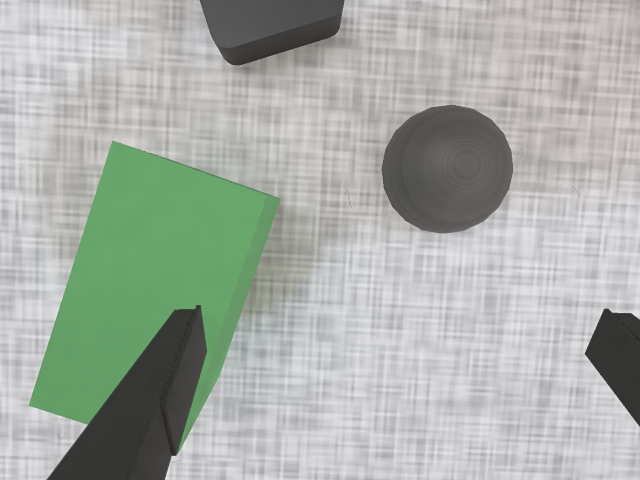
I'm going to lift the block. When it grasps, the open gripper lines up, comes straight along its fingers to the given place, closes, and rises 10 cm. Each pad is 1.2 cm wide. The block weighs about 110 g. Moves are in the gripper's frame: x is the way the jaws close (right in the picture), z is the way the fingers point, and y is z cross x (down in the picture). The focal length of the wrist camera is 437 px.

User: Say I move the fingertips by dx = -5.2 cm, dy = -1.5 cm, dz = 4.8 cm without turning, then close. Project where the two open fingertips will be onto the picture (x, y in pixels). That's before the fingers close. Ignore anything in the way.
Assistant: (48, 168) and (333, 173)

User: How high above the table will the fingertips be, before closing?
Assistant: 3.0 cm

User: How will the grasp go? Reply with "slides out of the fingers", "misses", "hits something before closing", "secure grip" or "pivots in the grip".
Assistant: secure grip

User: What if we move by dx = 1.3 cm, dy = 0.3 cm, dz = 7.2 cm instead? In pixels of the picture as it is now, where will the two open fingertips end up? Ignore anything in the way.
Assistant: (286, 197) and (511, 200)

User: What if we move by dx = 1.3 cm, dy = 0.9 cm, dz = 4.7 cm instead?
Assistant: (283, 246) and (539, 249)

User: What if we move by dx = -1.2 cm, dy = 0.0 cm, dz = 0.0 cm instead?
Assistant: (146, 328) and (537, 330)
